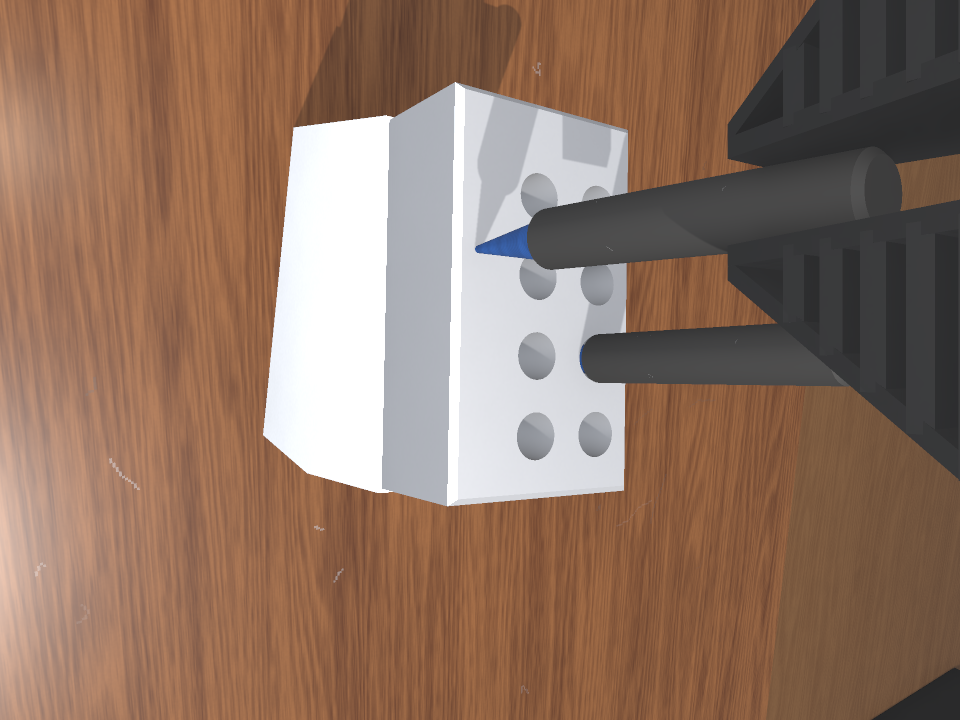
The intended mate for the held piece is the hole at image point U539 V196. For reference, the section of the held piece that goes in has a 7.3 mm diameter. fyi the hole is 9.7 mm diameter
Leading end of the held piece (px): (478, 249)
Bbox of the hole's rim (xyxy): [520, 173, 557, 220]
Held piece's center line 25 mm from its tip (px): (565, 236)
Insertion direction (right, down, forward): [-0.56, 0.01, 0.83]
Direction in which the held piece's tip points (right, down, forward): [-0.59, -0.03, 0.81]
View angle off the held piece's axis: 36 deg
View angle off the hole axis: 41 deg
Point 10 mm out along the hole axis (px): (571, 187)

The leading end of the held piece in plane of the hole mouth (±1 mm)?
Yes
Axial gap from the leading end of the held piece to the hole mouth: 0.2 mm
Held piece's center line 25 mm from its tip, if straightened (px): (562, 229)
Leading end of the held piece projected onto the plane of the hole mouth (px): (477, 249)

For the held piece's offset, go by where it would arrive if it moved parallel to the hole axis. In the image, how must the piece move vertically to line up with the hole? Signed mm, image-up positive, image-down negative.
+6.8 mm

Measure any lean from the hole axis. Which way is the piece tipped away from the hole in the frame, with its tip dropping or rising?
rising

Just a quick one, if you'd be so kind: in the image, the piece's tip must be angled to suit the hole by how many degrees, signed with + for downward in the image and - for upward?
+3°

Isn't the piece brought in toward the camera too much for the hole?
Yes

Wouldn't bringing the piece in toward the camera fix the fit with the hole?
No
